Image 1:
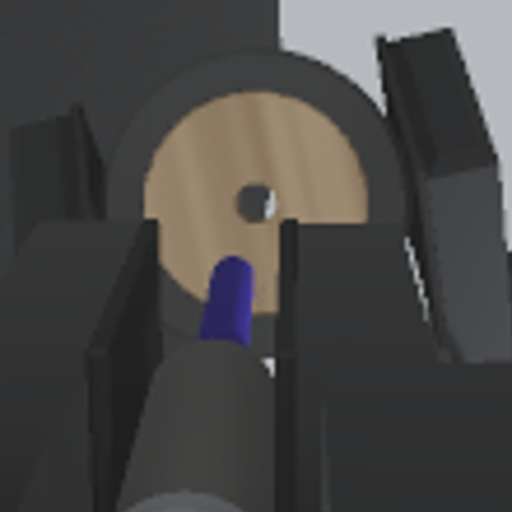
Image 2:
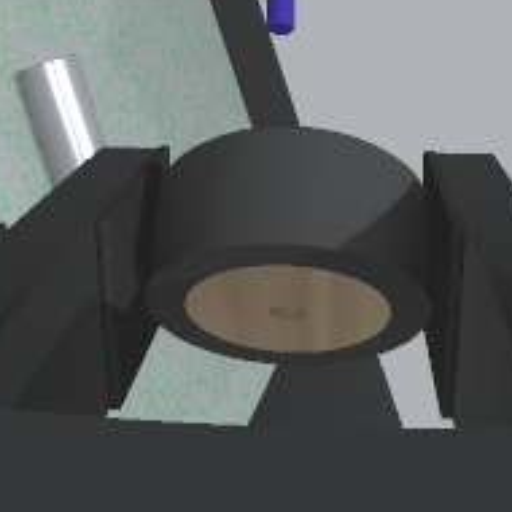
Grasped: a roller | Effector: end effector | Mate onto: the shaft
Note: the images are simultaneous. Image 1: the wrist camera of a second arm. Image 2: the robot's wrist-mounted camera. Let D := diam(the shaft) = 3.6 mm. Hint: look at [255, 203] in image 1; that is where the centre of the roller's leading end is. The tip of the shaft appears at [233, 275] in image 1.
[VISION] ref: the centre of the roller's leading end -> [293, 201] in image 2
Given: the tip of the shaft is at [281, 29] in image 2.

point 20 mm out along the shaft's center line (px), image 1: [241, 221]
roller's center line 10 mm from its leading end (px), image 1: [258, 201]
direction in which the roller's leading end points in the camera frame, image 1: [0.00, -0.02, -1.00]
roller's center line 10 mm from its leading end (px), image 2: [289, 278]
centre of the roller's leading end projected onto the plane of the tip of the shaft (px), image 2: [292, 32]
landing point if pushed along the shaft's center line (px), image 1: [247, 262]
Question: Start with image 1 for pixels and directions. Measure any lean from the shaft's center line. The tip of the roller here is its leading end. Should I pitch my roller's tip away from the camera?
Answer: Yes.
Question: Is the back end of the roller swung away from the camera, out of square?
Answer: Yes
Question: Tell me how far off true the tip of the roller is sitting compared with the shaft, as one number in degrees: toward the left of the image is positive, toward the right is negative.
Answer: 2°
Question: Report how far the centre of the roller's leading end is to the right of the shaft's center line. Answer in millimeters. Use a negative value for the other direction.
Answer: 1.1
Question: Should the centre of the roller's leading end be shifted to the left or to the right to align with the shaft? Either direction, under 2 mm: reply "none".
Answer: none
